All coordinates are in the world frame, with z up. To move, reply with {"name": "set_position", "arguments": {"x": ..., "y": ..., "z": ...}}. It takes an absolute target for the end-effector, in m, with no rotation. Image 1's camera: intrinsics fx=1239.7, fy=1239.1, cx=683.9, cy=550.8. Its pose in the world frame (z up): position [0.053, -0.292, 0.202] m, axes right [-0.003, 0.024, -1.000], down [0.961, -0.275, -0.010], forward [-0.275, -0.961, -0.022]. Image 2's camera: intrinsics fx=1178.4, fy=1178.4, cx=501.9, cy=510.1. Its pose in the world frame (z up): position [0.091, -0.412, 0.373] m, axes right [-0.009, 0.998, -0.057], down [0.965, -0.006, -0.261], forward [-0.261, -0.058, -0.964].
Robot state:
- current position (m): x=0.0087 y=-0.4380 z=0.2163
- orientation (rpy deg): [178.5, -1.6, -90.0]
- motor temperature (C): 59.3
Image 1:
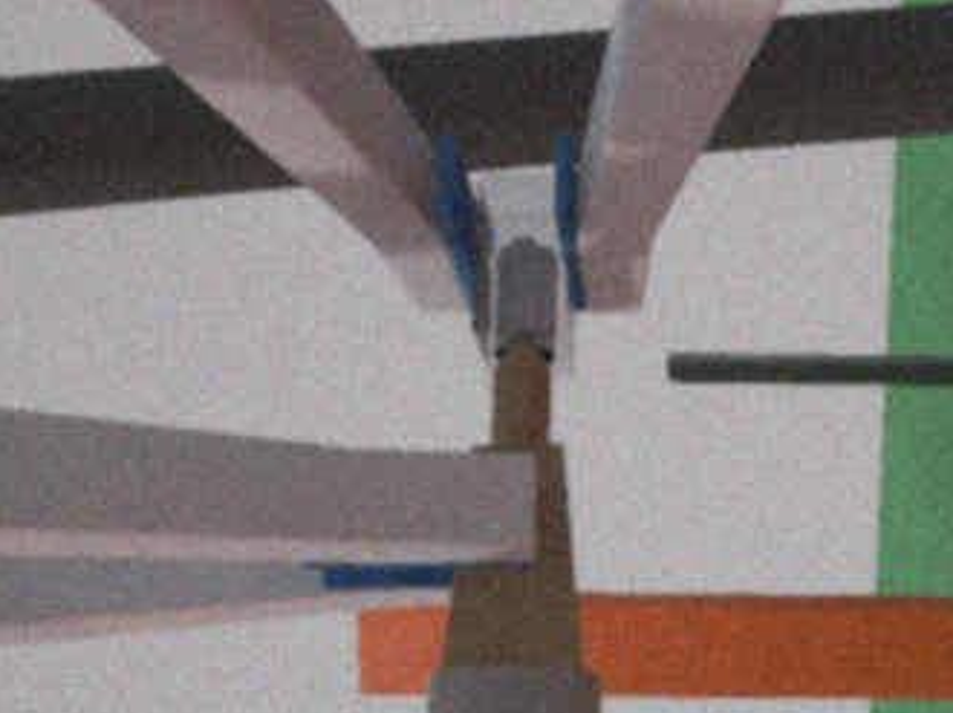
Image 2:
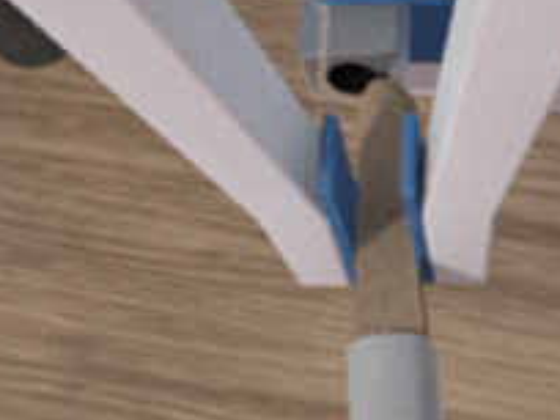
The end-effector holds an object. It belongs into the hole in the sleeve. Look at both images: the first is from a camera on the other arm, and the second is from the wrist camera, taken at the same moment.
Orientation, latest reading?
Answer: [178.5, -1.6, -90.0]
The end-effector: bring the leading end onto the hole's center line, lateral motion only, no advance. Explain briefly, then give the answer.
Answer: Now at x=0.0087 y=-0.4380 z=0.2163
Move by x=0.0000 y=-0.0044 z=0.0003
x: 0.0087 + 0.0000 = 0.0087
y: -0.4380 - 0.0044 = -0.4424
z: 0.2163 + 0.0003 = 0.2166
=> {"name": "set_position", "arguments": {"x": 0.0087, "y": -0.4424, "z": 0.2166}}
